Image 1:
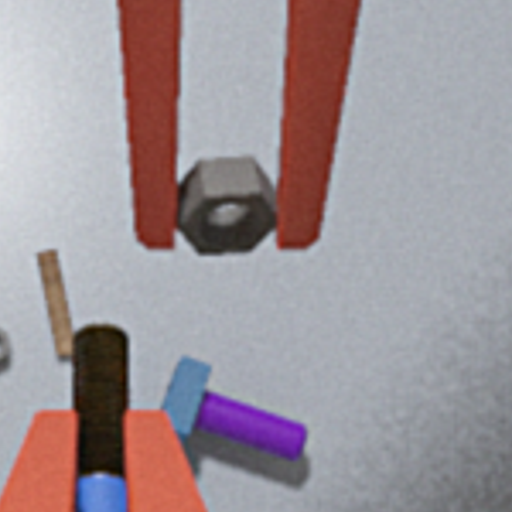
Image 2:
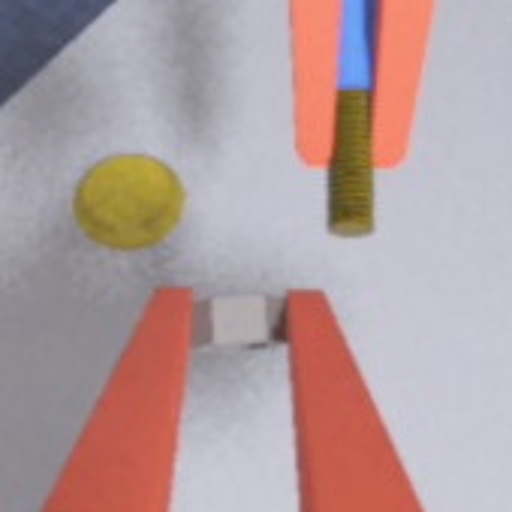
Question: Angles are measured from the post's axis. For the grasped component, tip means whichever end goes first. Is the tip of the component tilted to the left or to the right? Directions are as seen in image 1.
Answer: The tip is tilted to the right.
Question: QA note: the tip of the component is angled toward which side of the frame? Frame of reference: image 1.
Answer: Right
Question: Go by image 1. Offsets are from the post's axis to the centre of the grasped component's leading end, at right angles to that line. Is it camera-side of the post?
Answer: Yes.
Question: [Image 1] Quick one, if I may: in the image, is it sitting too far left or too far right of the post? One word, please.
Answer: right
